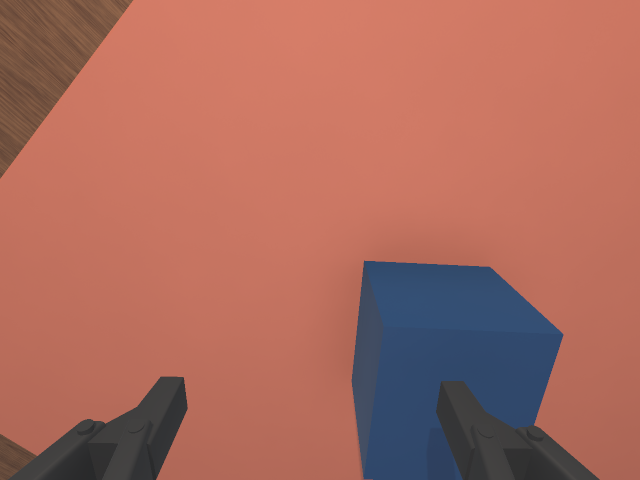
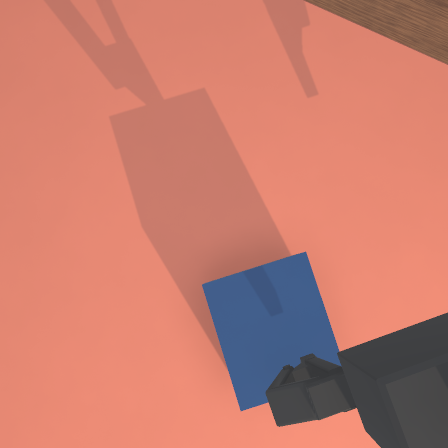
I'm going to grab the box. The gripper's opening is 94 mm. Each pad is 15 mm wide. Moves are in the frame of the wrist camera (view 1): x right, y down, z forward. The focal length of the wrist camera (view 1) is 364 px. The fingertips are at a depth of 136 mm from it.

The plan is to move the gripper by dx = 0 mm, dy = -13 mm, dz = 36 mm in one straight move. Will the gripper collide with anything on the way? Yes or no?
Yes

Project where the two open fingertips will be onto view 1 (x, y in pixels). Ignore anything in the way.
[213, 333] and [413, 337]

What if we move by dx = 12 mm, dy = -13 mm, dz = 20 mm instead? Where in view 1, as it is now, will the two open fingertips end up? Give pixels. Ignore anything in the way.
[231, 342] and [451, 345]

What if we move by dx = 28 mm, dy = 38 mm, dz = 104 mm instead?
[286, 385] and [429, 387]

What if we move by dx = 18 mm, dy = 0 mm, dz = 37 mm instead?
[252, 360] and [450, 363]

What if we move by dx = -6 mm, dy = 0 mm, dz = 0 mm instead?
[170, 393] and [422, 397]

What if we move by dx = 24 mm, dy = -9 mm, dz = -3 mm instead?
[249, 371] and [506, 375]

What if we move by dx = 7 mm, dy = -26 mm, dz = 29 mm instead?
[224, 308] and [432, 312]
